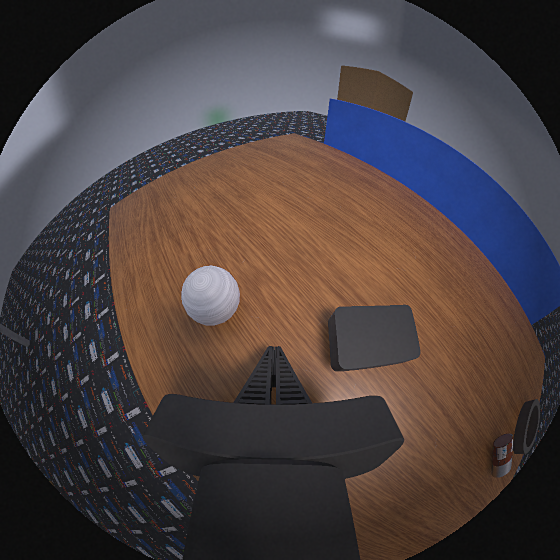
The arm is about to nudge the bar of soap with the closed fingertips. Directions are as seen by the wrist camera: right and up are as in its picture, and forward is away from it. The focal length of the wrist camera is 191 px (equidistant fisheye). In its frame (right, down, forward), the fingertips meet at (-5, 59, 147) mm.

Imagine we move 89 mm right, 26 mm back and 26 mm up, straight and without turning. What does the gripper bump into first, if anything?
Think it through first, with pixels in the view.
Path of the gripper's tip: (274, 352) to (394, 324)
Height above the table: 7 mm to 44 mm
After 44 mm, a finger hits the bar of soap at (338, 356).
Answer: The bar of soap
